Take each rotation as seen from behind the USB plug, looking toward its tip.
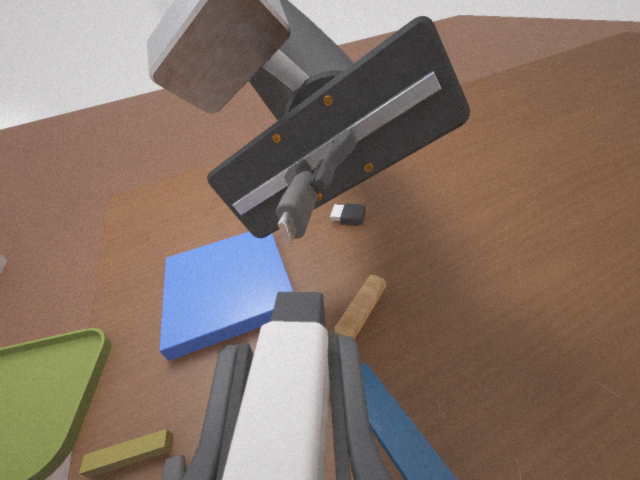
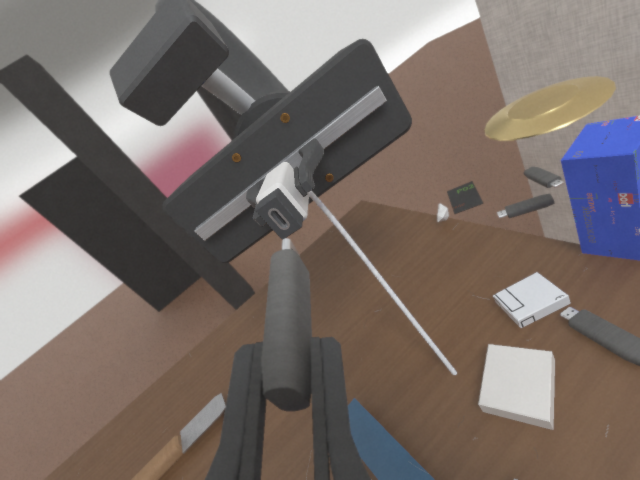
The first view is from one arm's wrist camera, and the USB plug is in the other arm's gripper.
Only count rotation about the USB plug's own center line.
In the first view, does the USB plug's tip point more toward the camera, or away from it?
Toward
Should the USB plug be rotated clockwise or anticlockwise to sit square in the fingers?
Clockwise
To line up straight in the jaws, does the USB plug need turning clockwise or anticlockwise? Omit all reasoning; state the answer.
Clockwise
